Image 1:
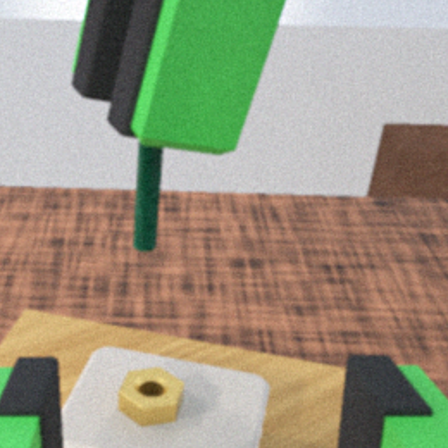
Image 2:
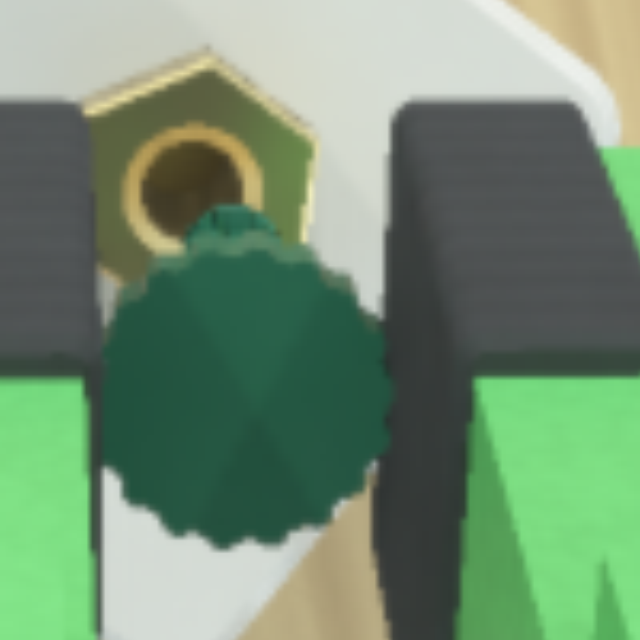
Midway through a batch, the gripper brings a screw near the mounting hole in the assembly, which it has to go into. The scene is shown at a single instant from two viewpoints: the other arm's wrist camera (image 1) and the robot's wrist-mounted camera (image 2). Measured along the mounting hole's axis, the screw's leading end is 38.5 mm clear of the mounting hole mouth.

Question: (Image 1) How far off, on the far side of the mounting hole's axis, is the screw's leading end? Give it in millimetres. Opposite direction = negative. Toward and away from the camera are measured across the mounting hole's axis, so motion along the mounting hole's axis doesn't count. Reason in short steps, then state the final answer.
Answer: Leading end at (144, 246), mounting hole at (151, 385)
Gap along the axis ≈ 38.5 mm
Pushed straight in, it lands at (139, 389)
Its miss has a component of 3.9 px towards the camera
Scale that way ≈ 2.71 px/mm
Offset = 3.9 / 2.71 = 1.4 mm
Final answer: -1.4
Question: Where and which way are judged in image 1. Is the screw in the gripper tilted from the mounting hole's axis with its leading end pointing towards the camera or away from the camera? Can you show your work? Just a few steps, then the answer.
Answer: If it were straight, the screw would be seen about 61° from end-on
It's seen about 58° from end-on
Its back end leans 61 - 58 = 3° towards the camera, so its leading end points away from the camera
Final answer: away
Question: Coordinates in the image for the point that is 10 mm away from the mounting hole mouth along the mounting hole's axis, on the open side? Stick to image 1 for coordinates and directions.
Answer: (153, 352)
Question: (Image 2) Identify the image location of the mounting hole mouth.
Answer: (193, 194)
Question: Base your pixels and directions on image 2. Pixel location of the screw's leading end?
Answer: (232, 253)
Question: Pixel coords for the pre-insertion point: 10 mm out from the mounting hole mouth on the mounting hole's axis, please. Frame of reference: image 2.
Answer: (202, 222)
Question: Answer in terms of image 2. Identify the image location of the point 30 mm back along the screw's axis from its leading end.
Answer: (240, 386)
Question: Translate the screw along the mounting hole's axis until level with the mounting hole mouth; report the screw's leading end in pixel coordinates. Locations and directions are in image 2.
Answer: (191, 140)
